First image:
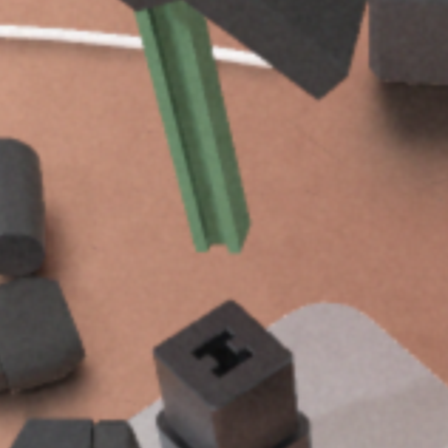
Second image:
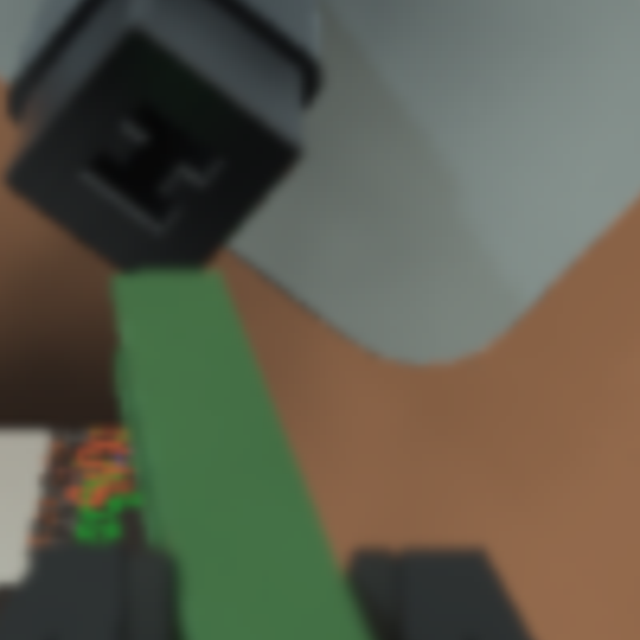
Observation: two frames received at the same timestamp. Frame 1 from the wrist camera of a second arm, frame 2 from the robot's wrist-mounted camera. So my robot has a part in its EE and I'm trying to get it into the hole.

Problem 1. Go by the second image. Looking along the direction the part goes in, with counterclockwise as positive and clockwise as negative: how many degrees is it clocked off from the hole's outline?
39°

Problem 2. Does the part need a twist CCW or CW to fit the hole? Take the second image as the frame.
It needs a 39° twist CW.

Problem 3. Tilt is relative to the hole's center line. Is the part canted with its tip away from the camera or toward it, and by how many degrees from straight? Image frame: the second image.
Tip away from the camera, 8°

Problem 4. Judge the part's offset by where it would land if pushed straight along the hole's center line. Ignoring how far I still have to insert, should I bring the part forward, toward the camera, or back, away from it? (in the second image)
I should bring it forward.

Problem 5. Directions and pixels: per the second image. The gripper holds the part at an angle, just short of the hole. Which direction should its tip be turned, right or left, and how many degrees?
Right, 6 degrees

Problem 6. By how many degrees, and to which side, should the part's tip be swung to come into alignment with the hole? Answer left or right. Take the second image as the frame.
6 degrees, right

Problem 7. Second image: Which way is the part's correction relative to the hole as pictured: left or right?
Left

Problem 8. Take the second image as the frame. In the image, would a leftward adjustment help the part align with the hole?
Yes

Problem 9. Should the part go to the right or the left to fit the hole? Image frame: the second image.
It should go to the left.
